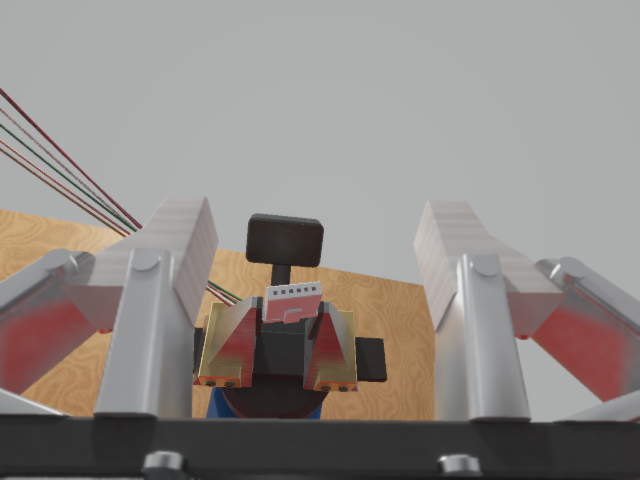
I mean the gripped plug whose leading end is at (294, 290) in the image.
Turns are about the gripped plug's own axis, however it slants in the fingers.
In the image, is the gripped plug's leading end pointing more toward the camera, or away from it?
Toward
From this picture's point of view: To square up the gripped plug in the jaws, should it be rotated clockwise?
Yes
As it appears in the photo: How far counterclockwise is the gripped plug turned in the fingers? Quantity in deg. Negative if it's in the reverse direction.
11.5
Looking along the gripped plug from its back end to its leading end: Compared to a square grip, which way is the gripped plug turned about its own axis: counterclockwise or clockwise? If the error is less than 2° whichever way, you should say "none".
Clockwise
